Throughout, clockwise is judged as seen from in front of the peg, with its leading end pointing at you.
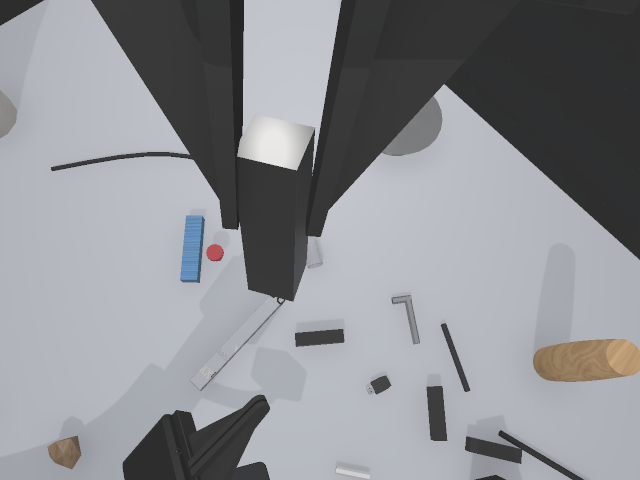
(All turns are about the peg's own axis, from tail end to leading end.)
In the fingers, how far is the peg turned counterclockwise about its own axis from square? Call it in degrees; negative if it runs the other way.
15
